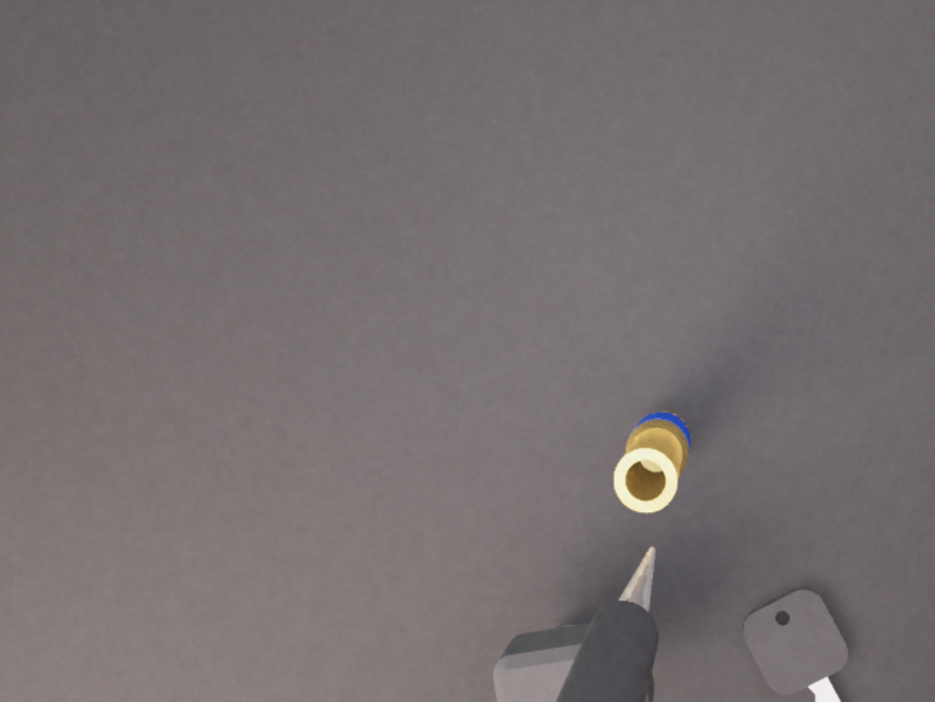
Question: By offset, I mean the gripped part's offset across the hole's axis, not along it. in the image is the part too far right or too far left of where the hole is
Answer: too far right
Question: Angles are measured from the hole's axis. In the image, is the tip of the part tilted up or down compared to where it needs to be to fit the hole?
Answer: up
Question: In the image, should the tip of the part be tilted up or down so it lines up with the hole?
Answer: down
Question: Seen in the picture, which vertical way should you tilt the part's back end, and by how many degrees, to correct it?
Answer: Up, 3.5°
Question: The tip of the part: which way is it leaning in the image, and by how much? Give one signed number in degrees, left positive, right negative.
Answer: -2.4°
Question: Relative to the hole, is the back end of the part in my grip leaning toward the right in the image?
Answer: No
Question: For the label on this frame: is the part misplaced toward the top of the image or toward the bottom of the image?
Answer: Bottom
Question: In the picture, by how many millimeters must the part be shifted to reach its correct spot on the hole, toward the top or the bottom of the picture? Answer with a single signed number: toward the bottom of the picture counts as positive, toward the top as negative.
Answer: -11.3 mm
